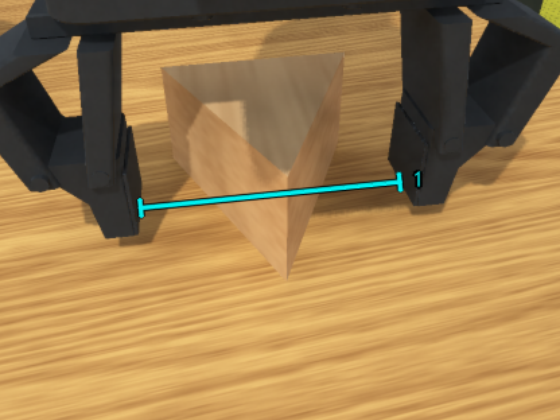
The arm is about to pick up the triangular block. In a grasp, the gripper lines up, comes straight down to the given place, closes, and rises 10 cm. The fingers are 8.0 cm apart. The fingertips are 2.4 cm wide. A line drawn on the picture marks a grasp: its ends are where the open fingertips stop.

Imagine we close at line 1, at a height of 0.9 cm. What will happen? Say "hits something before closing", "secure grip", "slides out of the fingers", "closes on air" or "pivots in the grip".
secure grip
